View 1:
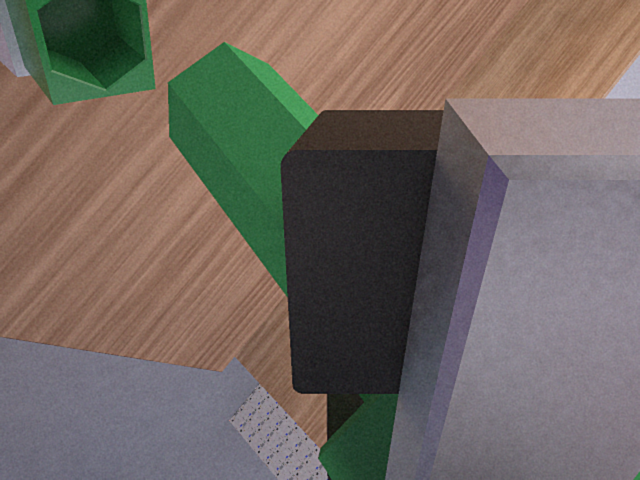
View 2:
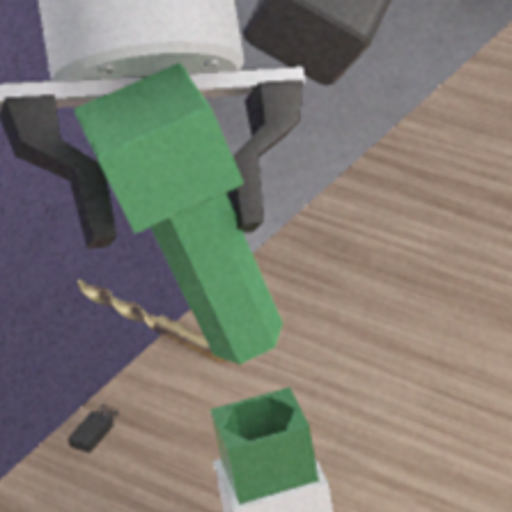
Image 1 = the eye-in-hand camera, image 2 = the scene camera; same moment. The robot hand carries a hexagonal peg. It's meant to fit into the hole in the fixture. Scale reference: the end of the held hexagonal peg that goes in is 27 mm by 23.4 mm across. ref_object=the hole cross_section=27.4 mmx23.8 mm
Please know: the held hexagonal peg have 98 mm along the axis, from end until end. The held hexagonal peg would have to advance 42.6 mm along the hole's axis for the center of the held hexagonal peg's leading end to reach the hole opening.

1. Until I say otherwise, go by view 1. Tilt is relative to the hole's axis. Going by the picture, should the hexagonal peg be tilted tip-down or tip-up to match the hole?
tip-down
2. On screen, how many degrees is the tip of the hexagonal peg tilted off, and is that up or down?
11°, up
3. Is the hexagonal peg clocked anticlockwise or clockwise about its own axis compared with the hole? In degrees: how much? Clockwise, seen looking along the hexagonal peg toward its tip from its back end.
Anticlockwise, 2°
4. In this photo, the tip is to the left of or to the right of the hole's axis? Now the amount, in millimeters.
Right, 10 mm
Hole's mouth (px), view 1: (97,37)
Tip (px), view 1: (219,100)
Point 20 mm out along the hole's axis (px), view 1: (128,67)
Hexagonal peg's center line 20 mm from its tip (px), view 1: (269,159)
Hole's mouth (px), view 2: (259,417)
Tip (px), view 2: (248,339)
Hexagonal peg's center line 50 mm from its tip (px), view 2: (196,227)
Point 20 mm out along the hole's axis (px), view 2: (251,374)
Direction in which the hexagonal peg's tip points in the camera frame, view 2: [0.23, 0.73, 0.64]
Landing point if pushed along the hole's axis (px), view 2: (266,433)
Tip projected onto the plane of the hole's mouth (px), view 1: (138,34)
